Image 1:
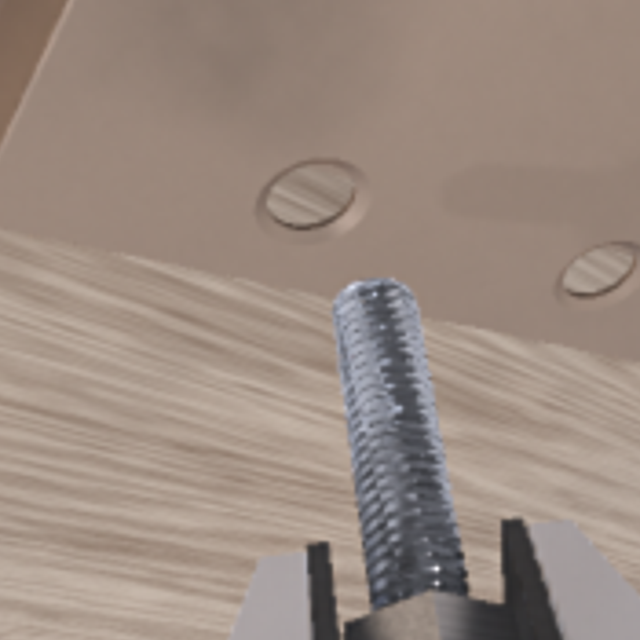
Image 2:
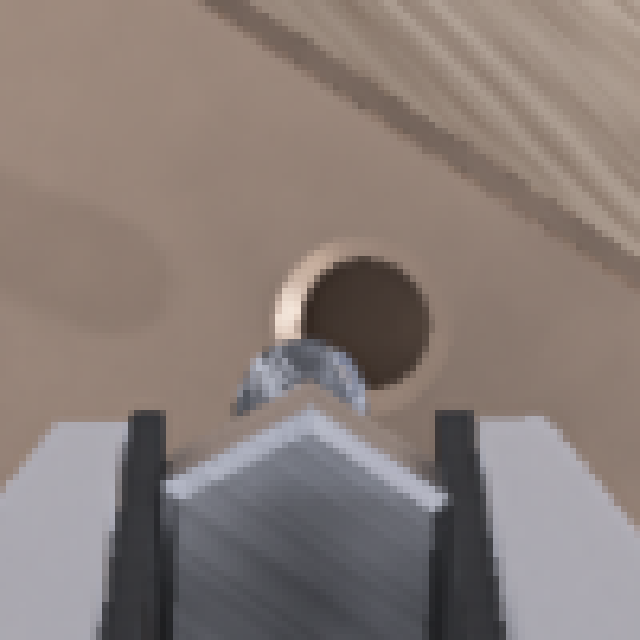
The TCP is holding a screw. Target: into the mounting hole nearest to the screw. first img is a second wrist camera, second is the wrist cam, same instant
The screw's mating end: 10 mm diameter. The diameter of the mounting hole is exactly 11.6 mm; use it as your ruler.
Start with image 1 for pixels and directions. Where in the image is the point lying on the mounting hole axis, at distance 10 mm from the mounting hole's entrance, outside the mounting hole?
[331, 259]
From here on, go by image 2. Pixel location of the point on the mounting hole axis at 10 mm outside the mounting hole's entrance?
[350, 342]
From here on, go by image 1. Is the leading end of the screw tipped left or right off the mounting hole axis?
right
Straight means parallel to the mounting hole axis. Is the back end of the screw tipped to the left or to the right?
left
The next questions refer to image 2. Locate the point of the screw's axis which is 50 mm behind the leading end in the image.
[302, 578]
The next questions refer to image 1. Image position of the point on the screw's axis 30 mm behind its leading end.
[409, 531]
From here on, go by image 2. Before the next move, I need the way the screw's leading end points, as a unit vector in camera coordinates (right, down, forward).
[-0.01, 0.06, 1.00]
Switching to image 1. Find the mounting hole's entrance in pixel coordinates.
[313, 203]
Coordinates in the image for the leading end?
[373, 303]
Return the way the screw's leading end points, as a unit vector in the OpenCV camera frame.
[-0.12, -0.73, 0.67]
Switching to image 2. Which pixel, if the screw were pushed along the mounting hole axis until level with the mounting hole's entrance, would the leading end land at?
[332, 359]
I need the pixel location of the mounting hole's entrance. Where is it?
[363, 325]
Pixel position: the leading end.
[301, 400]
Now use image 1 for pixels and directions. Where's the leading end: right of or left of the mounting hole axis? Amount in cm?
right, 0.3 cm
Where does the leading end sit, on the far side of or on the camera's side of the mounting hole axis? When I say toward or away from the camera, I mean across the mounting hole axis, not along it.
camera's side
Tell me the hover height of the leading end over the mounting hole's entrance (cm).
2.1 cm
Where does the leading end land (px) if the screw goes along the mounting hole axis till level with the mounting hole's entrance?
[333, 182]
